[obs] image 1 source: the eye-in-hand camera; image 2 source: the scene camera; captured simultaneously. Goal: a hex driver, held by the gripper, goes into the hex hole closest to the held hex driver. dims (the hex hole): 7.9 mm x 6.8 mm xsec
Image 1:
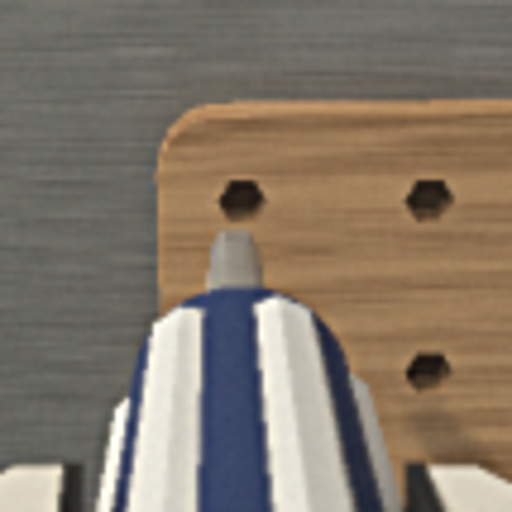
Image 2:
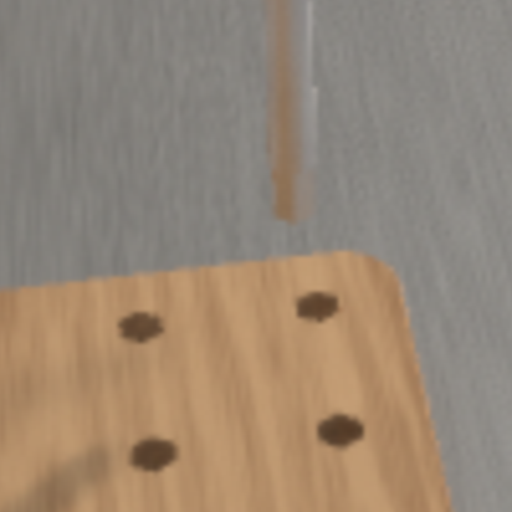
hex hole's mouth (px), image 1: (242, 202)
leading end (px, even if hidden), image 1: (234, 249)
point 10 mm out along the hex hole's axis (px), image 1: (242, 217)
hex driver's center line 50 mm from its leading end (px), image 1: (239, 351)
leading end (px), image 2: (293, 210)
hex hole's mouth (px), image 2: (317, 306)
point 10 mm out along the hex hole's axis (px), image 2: (314, 258)
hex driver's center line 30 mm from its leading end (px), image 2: (287, 54)
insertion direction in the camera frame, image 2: [-0.02, 0.75, 0.66]
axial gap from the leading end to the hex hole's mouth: 19.3 mm
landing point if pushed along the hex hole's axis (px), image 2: (300, 303)
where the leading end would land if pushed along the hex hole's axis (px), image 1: (236, 217)

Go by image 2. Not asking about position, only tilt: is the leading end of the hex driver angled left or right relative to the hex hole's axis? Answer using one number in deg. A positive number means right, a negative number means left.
-2
